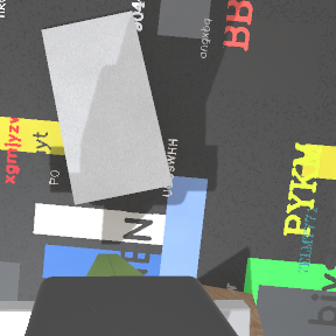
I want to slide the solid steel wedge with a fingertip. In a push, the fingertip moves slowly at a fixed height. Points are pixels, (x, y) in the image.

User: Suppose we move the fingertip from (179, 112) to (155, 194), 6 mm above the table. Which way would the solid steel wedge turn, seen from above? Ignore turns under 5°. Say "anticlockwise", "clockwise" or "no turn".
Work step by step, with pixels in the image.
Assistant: In the image, it goes mostly down.
The center of mass is at (108, 126).
The push's line passes right of the center of mass.
Pushing down, right of the center of mass, turns it clockwise.
Answer: clockwise
